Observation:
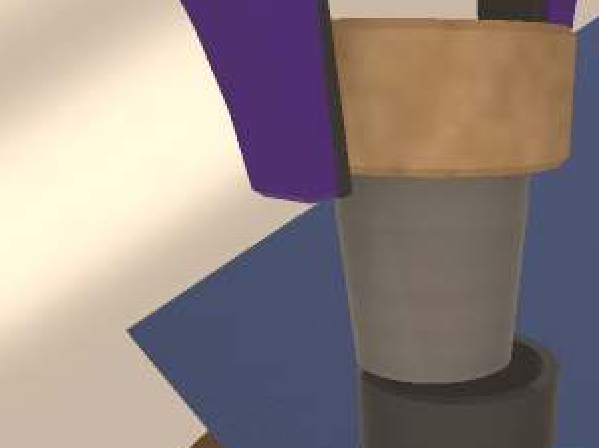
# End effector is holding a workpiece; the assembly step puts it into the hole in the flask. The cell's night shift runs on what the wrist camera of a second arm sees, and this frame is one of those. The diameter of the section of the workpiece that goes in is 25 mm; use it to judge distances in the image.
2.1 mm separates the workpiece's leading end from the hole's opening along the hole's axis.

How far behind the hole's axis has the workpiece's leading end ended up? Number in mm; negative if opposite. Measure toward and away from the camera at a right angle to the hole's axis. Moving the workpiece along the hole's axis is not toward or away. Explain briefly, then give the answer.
Leading end at (434, 354), hole at (458, 360)
Gap along the axis ≈ 2.1 mm
Pushed straight in, it lands at (434, 368)
Its miss has a component of 7.2 px toward the viewer
Scale that way ≈ 2.65 px/mm
Offset = 7.2 / 2.65 = 2.7 mm
Final answer: -2.7
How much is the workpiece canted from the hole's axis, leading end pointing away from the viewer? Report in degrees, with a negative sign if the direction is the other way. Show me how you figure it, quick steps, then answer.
If it were straight, the workpiece would be seen about 68° from end-on
It's seen about 70° from end-on
Its tail end leans 70 - 68 = 2° away from the viewer, so its leading end points toward the viewer
Final answer: -2
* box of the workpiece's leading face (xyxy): [357, 331, 510, 382]
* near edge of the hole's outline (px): (459, 397)
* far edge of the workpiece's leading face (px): (435, 331)
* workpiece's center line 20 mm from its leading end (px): (432, 210)
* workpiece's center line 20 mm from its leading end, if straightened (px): (433, 212)
